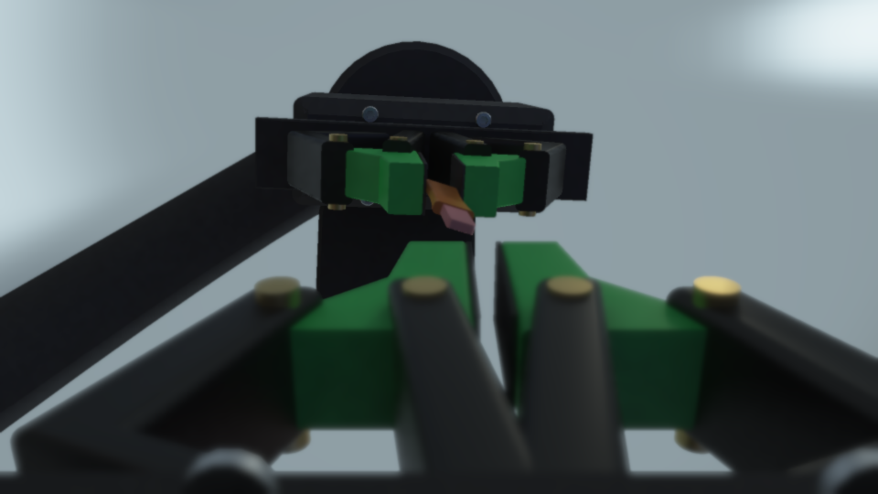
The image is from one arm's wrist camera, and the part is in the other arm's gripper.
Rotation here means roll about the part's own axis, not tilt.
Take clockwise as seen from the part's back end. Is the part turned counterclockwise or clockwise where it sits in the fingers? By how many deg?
15 degrees counterclockwise

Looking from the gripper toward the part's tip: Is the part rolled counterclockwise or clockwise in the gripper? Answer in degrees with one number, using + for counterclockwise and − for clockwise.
15
